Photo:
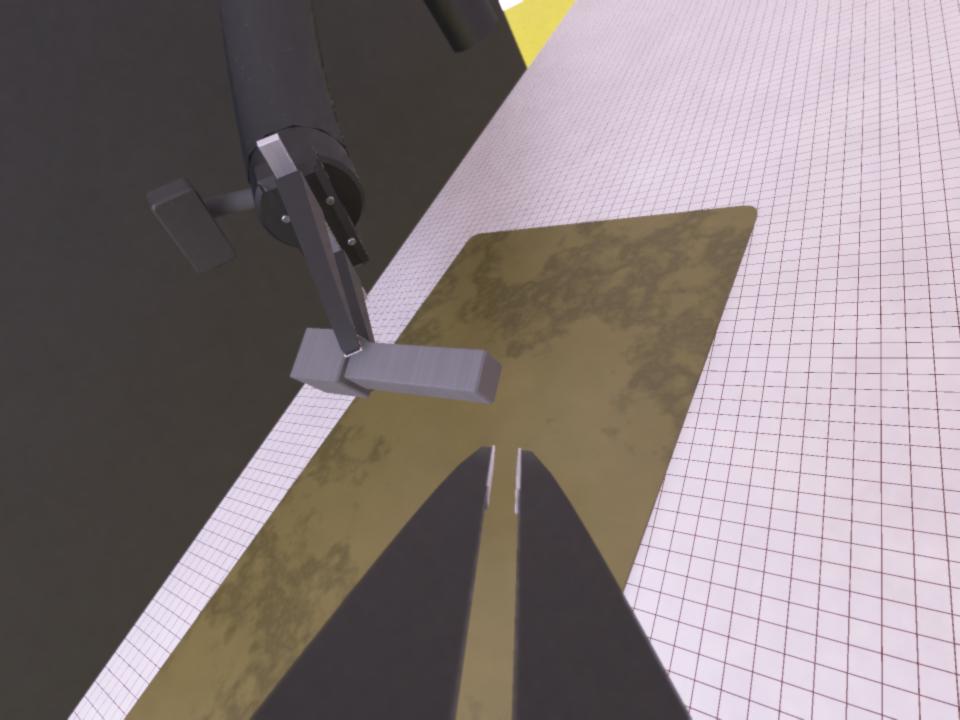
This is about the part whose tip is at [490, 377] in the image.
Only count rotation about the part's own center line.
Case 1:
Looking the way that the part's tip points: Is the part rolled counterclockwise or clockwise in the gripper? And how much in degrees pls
Clockwise, 14.8°
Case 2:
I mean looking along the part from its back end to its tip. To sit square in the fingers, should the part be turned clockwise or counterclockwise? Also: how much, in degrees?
Counterclockwise, 14.8°
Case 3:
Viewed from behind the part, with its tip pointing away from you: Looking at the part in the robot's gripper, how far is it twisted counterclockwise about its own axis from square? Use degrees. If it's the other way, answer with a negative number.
-14.8
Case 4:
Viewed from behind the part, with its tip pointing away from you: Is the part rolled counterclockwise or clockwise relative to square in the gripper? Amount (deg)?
Clockwise, 14.8°
